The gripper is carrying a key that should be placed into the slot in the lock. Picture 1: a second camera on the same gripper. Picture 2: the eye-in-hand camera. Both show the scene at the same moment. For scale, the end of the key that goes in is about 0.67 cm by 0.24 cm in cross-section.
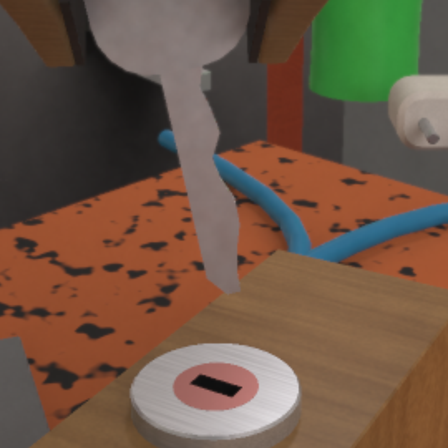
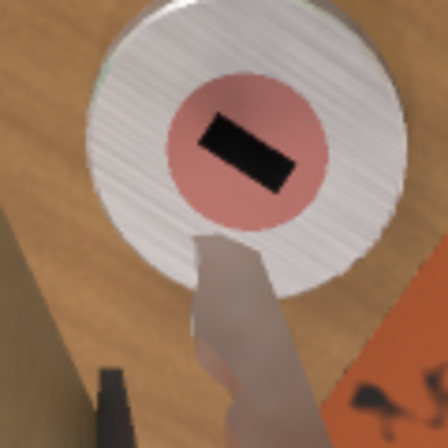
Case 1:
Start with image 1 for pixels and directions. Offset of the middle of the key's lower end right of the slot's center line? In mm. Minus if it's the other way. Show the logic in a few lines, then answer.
Tip at (233, 289), slot at (215, 385)
Gap along the axis ≈ 14.6 mm
Pushed straight in, it lands at (234, 378)
Its miss has a component of 18.7 px right
Scale that way ≈ 6.72 px/mm
Offset = 18.7 / 6.72 = 2.8 mm
Answer: 2.8
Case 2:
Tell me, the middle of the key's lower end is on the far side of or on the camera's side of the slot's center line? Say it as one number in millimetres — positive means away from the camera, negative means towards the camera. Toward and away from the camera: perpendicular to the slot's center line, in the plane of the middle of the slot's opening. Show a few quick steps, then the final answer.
Image 1: tip at (233, 289), slot at (215, 385)
Image 2: tip at (207, 249), slot at (247, 153)
Let g be the gap along the axis, d the offset away from image 1's camera, and s the offset to the right in image 1
s ≈ 2.8 mm
In image 1 it looks 13.4 mm out along the axis: 0.84 g + 0.54 d - 0.01 s = 13.4
In image 2 it looks 7.0 mm out along the axis: 0.35 g + 0.94 d + 0.02 s = 7.0
Solving: g = 14.8 mm, d = 1.9 mm
Answer: 1.9
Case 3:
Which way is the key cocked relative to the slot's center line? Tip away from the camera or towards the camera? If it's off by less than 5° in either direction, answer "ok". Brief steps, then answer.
If it were straight, the key would be seen about 63° from end-on
It's seen about 70° from end-on
Its tail end leans 70 - 63 = 7° away from the camera, so its tip points towards the camera
Answer: towards
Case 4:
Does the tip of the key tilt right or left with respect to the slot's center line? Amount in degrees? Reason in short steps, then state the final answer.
Tip at (233, 289)
30 mm back along its center line: (188, 90)
If it were straight, that would be at (232, 91)
The difference has a component of 43.8 px left
At about 7.23 px/mm, that's 43.8 / 7.23 = 6.1 mm
Its tail end leans asin(6.1 / 30) = 12° that way, so its tip points right
Answer: 12° right
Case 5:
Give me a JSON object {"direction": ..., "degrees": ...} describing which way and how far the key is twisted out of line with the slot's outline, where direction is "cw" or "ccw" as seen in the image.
{"direction": "ccw", "degrees": 34}
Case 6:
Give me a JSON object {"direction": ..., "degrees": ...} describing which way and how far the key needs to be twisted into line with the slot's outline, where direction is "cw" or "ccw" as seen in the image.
{"direction": "cw", "degrees": 34}
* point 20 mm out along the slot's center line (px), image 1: (214, 262)
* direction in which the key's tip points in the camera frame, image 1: [0.21, 0.96, 0.17]
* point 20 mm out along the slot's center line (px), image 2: (244, 255)
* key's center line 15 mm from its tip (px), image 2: (245, 359)
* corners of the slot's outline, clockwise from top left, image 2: (217, 111), (298, 163), (276, 195), (196, 143)
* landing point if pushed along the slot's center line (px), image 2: (212, 175)
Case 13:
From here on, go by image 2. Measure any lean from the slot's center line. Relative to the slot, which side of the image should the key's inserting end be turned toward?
Right
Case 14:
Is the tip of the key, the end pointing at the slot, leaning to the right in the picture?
No
